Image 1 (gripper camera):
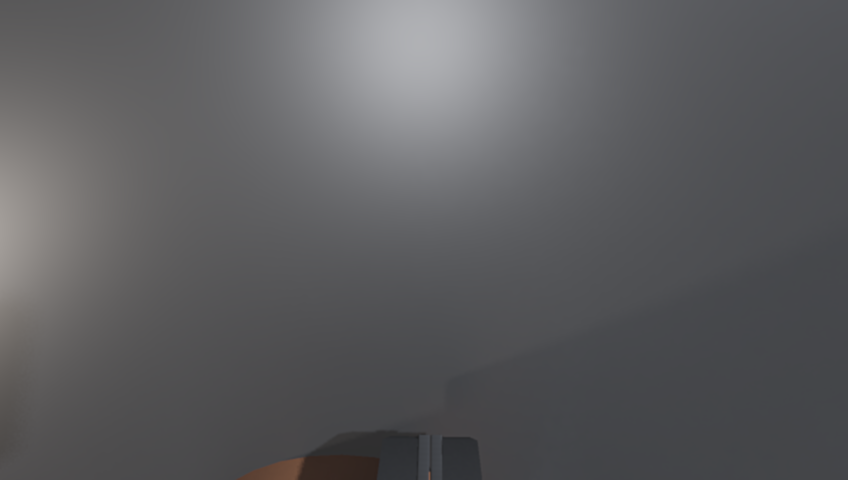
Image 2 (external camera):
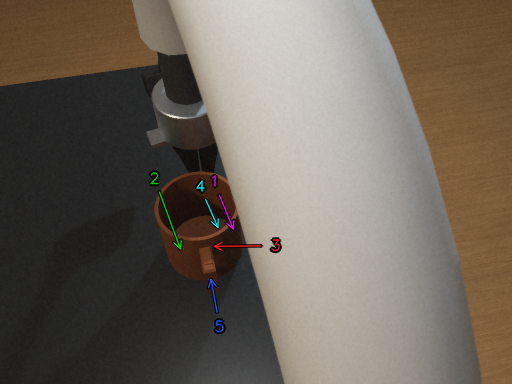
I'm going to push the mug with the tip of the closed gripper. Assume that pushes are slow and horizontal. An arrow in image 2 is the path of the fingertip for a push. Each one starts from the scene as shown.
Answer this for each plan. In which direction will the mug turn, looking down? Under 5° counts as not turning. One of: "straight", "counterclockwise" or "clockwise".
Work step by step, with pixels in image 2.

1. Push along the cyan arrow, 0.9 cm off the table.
Center of mass: (202, 234)
Path: (205, 199) to (217, 227)
Looking along the push, its line passes 2.1 cm left of the center of mass.
Pushing on the left turns it clockwise.
Answer: clockwise

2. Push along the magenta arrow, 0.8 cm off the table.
Center of mass: (202, 234)
Path: (219, 194) to (233, 229)
Looking along the push, its line passes 3.6 cm left of the center of mass.
Pushing on the left turns it clockwise.
Answer: clockwise
